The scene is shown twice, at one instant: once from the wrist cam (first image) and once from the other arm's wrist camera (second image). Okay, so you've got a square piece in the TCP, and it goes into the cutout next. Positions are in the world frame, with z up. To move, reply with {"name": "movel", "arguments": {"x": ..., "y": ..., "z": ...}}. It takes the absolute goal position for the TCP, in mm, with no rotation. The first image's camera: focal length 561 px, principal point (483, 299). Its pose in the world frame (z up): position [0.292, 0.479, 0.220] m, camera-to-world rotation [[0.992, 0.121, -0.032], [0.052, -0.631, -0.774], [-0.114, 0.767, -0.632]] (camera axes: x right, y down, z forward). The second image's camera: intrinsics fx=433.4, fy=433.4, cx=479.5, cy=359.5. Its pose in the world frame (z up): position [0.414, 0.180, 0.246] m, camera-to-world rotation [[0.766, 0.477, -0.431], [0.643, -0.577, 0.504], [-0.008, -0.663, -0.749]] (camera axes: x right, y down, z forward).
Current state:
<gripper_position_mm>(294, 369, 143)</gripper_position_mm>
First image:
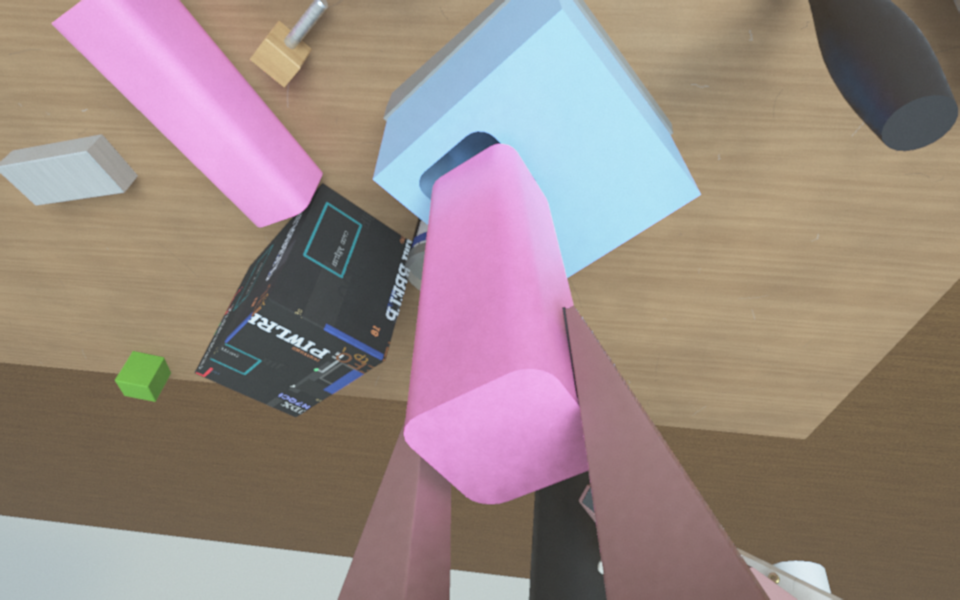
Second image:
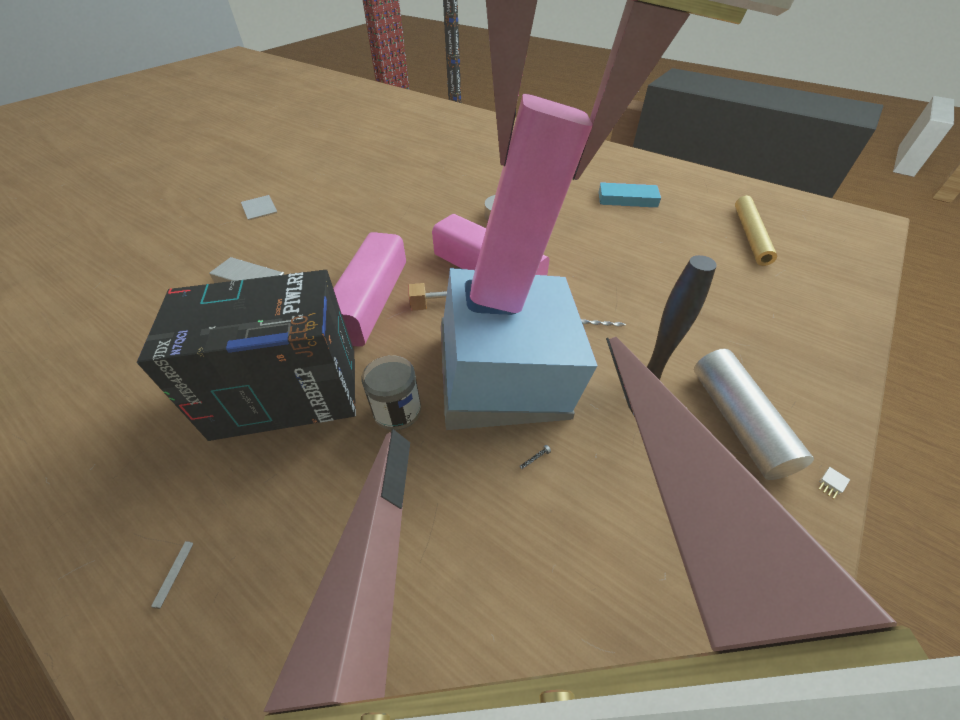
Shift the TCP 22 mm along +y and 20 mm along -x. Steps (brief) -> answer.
Now at (294, 369, 143)
Move by (-20, 22, 0)
x: 294 - 20 = 274
y: 369 + 22 = 391
z: 143 + 0 = 143
Answer: {"name": "movel", "arguments": {"x": 274, "y": 391, "z": 143}}
